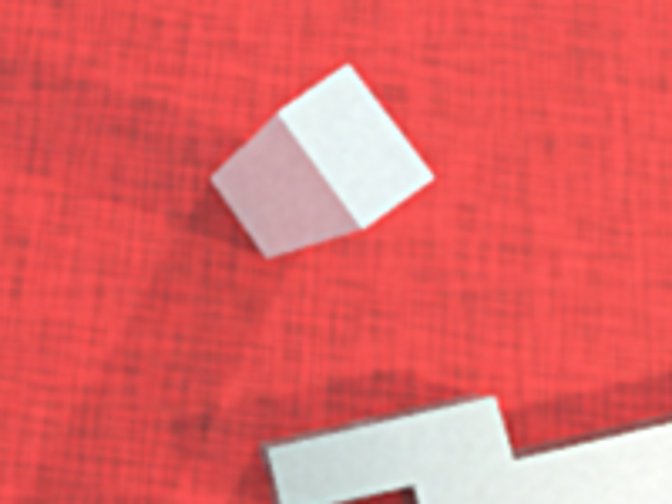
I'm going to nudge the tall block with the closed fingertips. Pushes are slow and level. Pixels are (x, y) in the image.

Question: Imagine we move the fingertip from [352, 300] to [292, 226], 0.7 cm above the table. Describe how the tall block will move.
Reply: It slides along with almost no turn.
